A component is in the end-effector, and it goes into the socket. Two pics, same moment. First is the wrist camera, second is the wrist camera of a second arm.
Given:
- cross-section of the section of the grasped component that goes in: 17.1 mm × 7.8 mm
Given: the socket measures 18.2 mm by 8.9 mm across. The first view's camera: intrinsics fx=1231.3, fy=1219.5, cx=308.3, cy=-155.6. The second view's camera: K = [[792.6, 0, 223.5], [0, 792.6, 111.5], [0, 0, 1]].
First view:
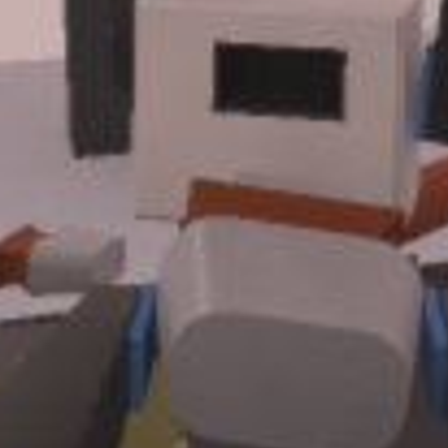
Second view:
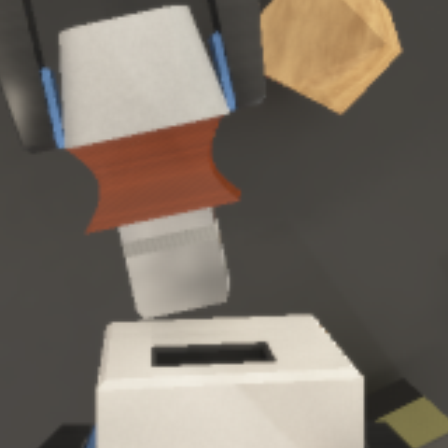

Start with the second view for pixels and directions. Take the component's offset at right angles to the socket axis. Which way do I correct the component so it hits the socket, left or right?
right
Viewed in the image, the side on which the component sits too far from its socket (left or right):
Left
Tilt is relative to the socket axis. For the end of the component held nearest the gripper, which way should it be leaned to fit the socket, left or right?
right
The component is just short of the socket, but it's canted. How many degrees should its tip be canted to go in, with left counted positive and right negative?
+12°
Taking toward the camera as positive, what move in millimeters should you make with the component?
16.1 mm
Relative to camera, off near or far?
Far
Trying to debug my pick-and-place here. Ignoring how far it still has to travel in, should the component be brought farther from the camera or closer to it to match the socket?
Closer
